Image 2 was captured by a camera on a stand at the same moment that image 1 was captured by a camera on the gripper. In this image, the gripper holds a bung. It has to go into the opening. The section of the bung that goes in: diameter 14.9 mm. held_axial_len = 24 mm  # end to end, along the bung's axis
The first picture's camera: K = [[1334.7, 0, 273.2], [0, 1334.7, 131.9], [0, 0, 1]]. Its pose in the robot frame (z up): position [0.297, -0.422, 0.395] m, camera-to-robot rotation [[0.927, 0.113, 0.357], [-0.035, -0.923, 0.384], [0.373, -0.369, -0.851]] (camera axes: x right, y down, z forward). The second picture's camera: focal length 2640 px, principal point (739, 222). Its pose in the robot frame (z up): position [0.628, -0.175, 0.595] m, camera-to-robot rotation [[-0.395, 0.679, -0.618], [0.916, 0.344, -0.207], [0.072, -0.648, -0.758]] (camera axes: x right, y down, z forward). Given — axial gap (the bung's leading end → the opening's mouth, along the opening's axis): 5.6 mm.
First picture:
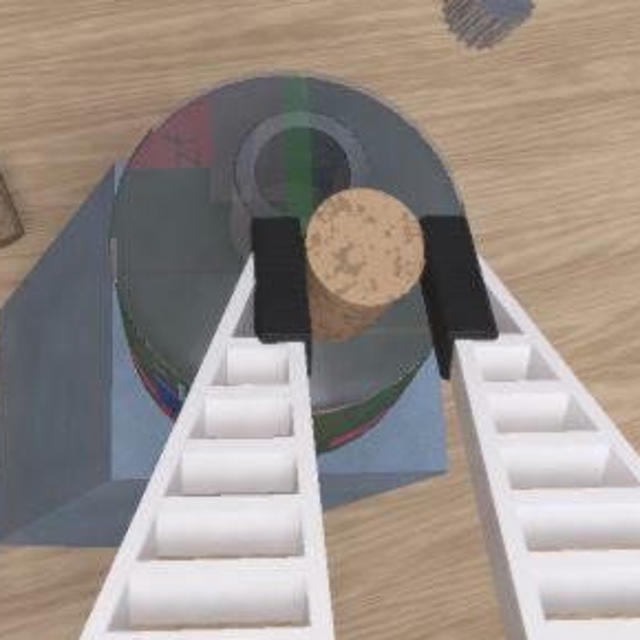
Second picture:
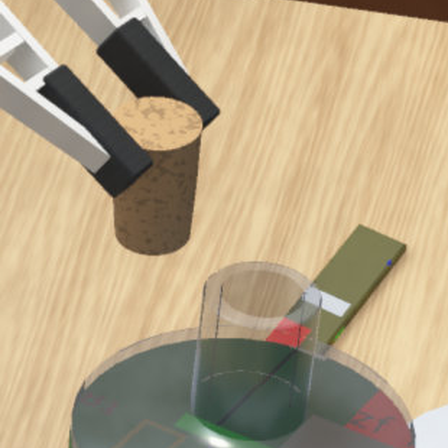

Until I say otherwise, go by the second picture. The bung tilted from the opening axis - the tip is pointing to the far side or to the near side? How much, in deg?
Far side, 5°
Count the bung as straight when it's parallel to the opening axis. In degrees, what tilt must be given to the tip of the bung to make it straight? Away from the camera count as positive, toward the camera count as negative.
-5°
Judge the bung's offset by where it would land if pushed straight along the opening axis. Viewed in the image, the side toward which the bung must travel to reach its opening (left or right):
Right
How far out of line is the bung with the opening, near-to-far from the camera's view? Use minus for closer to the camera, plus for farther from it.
+8 mm
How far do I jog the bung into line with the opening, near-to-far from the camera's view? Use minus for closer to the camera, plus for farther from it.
-8 mm
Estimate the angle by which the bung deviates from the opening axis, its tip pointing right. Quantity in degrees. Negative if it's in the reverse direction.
3
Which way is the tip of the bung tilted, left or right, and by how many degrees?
Right, 3 degrees
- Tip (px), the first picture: (329, 297)
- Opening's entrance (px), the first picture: (302, 171)
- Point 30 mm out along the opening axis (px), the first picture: (317, 91)
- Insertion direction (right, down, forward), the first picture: [-0.05, 0.39, 0.92]
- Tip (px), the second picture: (152, 232)
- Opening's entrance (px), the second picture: (262, 293)
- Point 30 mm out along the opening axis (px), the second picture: (280, 153)
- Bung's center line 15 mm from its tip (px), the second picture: (154, 166)
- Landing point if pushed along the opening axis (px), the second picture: (150, 258)
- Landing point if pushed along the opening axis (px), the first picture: (326, 307)
